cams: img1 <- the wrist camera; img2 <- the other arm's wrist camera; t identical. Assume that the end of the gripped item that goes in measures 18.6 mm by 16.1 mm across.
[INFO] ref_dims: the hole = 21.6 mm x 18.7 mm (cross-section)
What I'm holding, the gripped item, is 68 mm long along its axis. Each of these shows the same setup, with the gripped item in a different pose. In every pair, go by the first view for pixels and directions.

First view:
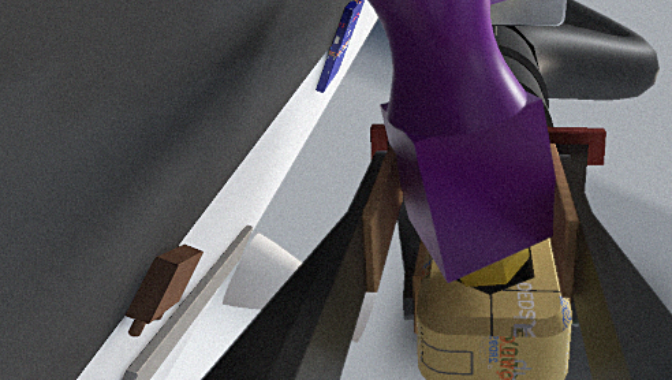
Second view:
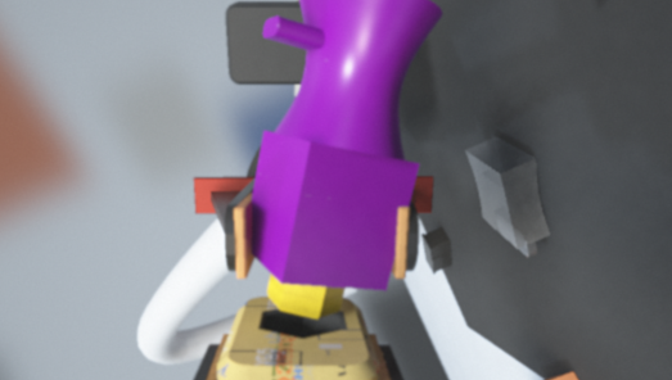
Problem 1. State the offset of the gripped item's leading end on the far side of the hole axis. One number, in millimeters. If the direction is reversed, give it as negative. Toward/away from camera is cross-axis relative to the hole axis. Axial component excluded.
-4.2

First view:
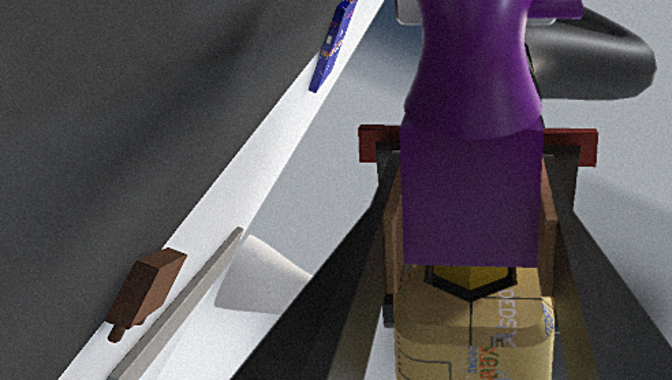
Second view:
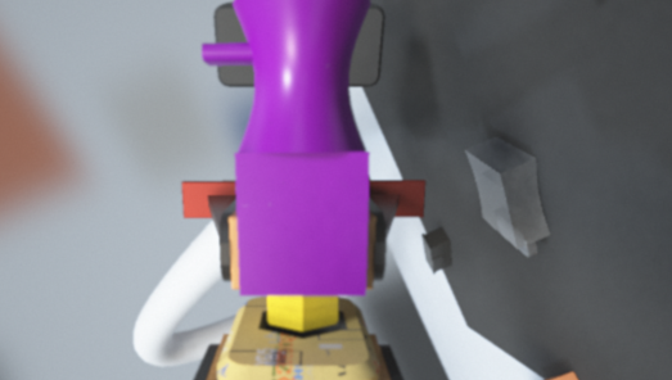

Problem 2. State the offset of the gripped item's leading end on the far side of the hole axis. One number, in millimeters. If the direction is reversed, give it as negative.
0.0

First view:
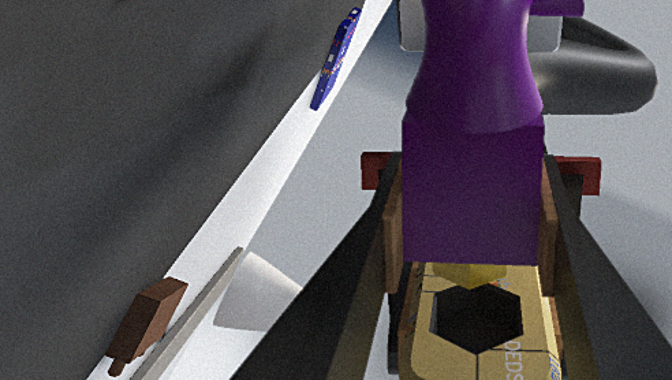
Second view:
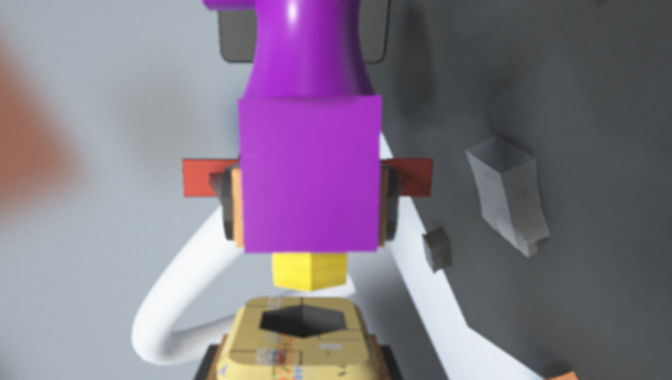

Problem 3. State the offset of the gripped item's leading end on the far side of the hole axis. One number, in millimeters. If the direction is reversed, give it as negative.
3.0

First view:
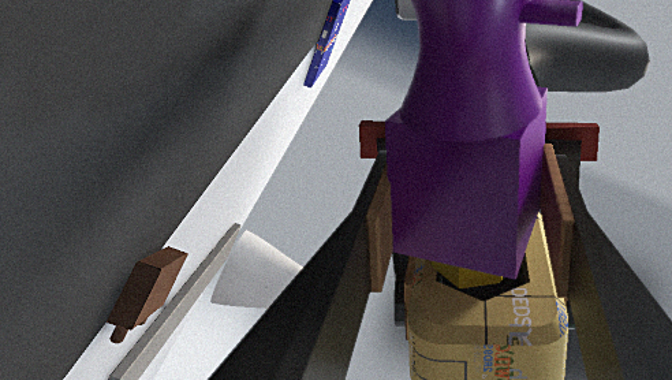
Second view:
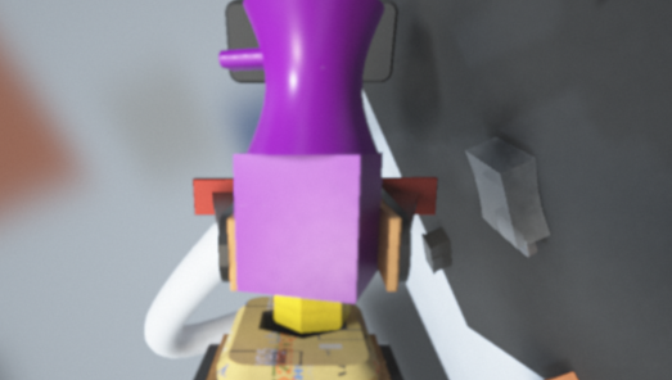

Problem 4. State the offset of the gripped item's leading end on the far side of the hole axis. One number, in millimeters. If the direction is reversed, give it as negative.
0.0
